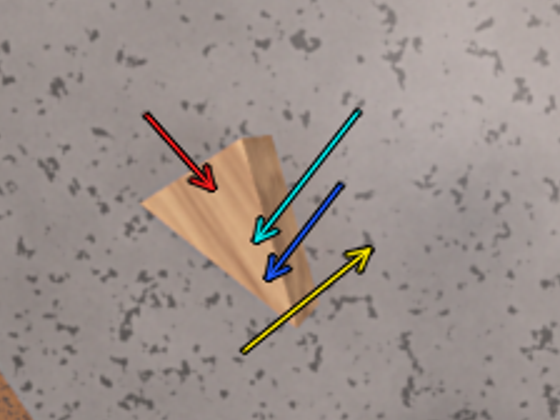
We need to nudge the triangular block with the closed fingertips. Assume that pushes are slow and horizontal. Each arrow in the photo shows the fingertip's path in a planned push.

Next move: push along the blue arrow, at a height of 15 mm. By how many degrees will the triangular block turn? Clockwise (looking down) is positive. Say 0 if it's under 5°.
38
